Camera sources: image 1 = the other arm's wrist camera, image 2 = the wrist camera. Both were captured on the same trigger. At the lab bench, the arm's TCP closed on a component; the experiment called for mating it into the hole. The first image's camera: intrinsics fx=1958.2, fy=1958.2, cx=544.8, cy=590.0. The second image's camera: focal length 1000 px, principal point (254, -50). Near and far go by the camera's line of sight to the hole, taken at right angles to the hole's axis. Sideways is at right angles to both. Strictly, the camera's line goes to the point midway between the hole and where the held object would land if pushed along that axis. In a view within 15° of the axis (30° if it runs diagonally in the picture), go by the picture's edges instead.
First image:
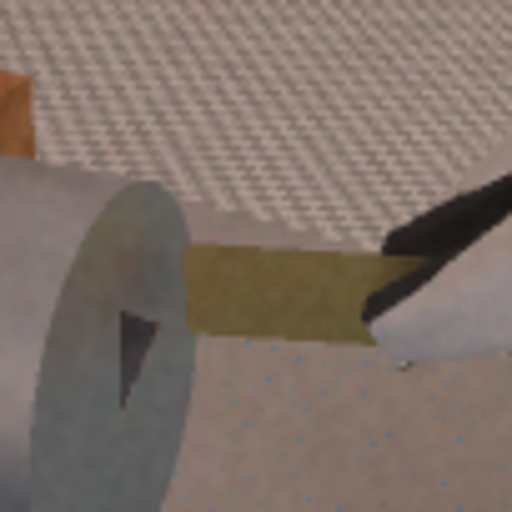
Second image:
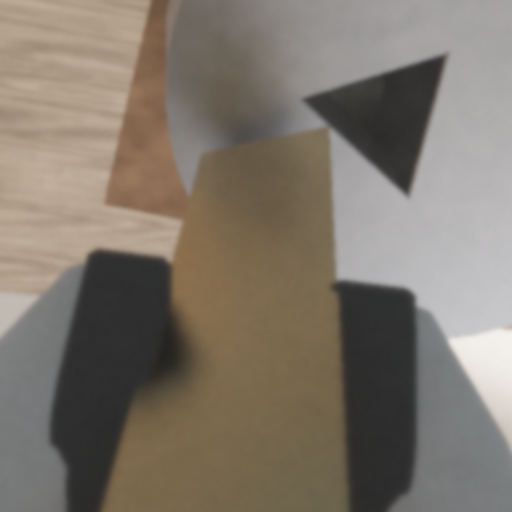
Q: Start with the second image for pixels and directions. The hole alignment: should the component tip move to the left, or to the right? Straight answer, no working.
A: Right

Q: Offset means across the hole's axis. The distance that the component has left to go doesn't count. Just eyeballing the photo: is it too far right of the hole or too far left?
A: It's too far left.

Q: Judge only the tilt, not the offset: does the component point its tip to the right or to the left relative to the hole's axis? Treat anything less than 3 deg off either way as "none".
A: Right

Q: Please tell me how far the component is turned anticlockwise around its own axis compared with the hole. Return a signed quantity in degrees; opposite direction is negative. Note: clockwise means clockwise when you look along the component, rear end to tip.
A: -3

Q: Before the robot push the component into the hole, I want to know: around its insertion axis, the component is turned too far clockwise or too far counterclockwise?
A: Too far clockwise
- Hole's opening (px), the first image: (134, 351)
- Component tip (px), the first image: (190, 278)
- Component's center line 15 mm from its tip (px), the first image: (293, 285)
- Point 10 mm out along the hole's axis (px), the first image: (201, 363)
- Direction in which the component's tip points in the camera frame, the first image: [-1.00, -0.07, 0.06]
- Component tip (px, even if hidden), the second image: (274, 172)
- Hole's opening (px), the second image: (386, 117)
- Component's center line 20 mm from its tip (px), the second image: (265, 268)
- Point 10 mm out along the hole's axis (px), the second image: (407, 149)
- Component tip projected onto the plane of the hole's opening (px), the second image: (270, 159)
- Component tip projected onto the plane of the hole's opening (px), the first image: (164, 274)
